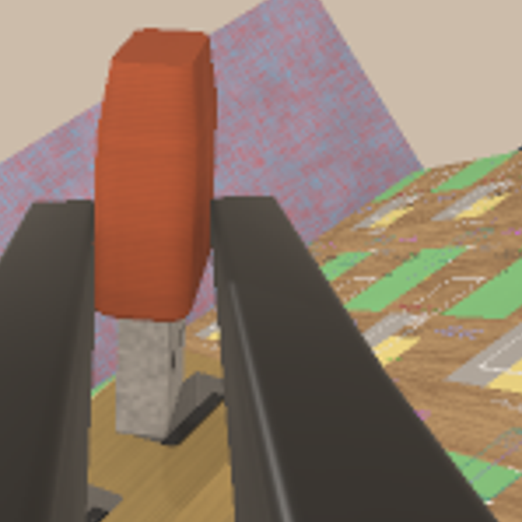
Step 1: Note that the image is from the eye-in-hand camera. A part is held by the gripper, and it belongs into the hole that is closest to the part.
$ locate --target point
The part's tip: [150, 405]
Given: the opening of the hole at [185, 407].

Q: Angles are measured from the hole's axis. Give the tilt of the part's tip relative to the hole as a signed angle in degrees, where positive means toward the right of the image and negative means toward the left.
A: -3°
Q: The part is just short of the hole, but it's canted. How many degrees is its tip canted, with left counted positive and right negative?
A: +3°
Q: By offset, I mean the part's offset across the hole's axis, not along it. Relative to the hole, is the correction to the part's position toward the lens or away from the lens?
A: Away from the lens
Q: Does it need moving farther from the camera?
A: Yes.
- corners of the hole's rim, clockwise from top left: [127, 433], [195, 370], [240, 383], [175, 448]
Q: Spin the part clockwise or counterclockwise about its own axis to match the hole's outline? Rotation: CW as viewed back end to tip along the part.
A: clockwise
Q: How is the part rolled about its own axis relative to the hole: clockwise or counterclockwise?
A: counterclockwise
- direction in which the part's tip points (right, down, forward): [-0.04, 0.96, 0.26]
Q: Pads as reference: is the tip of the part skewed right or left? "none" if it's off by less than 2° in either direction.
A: left
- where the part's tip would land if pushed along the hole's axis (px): [150, 418]
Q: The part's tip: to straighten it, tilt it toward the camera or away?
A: Away, by 4°.
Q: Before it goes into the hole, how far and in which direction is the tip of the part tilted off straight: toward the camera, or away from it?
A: 4° toward the camera
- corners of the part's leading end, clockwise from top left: [137, 374], [183, 378], [165, 439], [114, 434]
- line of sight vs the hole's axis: 58°
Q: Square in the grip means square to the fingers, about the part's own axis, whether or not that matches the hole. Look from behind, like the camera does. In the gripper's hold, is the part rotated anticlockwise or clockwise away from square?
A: It's rotated clockwise by 9 degrees.
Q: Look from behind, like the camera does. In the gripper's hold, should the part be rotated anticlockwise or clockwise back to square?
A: It should be rotated anticlockwise by 9 degrees.
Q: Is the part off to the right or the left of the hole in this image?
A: The left
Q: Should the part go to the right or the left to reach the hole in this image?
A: The right
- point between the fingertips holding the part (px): [154, 216]
